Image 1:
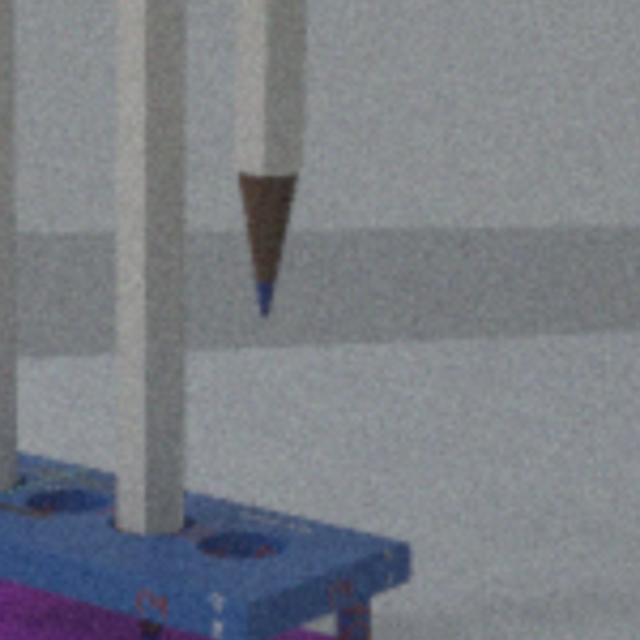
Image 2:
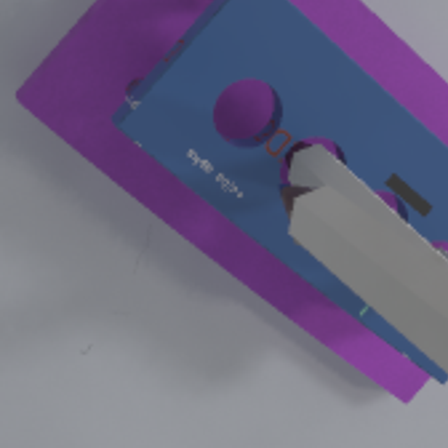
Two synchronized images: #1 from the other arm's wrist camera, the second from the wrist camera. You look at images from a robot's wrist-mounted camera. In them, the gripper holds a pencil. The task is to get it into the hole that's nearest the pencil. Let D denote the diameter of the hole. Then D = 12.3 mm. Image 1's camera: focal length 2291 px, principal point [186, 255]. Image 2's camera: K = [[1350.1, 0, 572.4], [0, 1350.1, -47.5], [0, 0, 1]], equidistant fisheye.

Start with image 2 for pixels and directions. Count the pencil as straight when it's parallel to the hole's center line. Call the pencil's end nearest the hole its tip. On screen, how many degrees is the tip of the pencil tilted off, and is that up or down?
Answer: 6°, down
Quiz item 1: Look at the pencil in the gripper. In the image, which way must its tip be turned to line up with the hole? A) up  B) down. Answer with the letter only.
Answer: A
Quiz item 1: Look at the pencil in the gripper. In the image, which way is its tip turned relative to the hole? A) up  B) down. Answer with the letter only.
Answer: B
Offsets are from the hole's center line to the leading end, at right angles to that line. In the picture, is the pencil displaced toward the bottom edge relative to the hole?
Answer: Yes
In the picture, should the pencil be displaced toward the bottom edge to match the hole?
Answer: No
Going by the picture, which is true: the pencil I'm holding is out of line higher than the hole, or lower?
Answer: lower
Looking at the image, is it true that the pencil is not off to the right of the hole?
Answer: Yes
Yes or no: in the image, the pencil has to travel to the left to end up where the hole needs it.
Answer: No
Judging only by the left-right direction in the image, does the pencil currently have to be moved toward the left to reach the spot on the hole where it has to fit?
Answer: No
